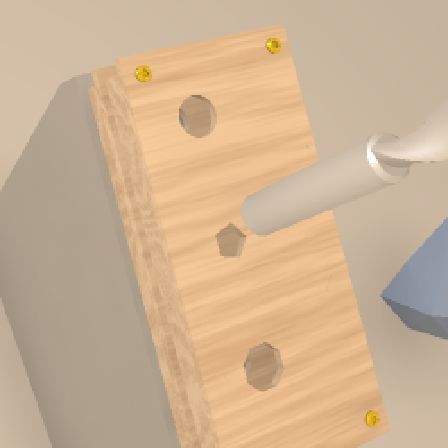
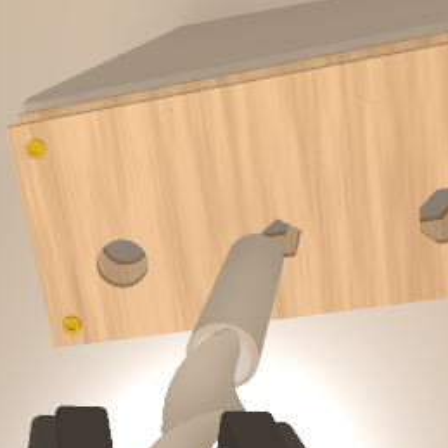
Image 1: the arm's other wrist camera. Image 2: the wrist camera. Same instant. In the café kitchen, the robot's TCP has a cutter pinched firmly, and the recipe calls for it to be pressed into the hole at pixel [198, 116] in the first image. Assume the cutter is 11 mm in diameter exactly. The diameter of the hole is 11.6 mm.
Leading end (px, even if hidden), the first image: (257, 215)
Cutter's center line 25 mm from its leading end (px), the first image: (316, 189)
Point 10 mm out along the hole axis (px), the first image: (217, 110)
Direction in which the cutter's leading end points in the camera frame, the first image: [-0.41, 0.31, 0.86]
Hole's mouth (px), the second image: (122, 264)
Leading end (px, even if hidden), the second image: (255, 258)
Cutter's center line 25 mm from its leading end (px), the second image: (241, 300)
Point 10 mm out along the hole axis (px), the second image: (120, 279)
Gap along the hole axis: 13 mm
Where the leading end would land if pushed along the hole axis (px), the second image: (249, 238)
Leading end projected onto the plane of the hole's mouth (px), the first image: (229, 217)
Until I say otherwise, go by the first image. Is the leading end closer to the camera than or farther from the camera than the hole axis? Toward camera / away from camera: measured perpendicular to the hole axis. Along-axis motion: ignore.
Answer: Farther
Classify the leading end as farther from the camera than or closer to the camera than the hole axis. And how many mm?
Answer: 4 mm farther
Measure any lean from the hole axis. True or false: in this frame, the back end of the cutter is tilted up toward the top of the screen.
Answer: True
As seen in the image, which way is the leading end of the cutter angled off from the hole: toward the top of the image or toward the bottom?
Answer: bottom
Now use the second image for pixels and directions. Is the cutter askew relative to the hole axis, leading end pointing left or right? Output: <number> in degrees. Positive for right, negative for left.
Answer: +11
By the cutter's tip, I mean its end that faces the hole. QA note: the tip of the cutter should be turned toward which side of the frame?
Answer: Left
